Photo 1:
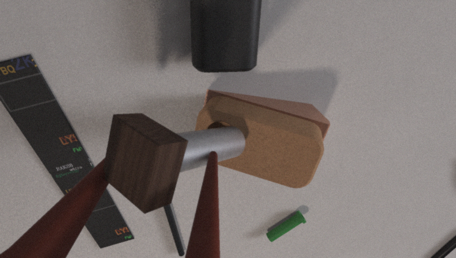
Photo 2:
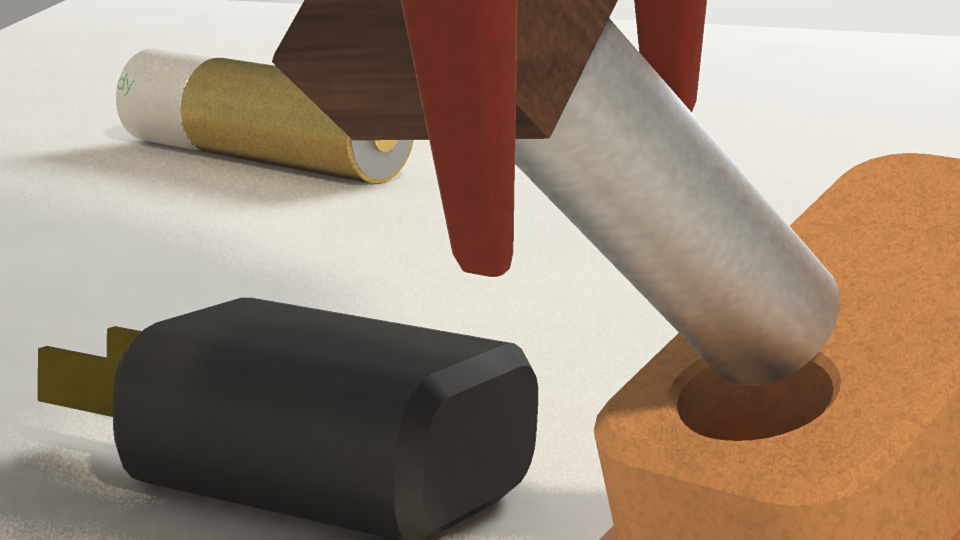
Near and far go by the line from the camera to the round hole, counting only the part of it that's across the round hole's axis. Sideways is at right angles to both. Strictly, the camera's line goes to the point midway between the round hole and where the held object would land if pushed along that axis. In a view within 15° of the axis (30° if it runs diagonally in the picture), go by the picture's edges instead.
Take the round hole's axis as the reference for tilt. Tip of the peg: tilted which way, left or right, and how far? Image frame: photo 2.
24° to the right
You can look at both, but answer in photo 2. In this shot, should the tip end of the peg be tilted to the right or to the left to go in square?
It should be tilted to the left.
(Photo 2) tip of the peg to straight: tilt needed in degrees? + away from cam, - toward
-16°
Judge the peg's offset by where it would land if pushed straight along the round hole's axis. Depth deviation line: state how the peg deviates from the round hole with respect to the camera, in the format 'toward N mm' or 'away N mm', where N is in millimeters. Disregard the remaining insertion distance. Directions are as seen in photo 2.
away 5.8 mm
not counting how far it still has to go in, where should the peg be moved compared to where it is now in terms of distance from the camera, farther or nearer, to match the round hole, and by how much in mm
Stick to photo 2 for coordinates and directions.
nearer, 5.8 mm
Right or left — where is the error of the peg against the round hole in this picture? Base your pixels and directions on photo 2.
Right
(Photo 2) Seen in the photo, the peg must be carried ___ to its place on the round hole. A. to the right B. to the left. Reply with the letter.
B
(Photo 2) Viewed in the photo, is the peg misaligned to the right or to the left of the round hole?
Right
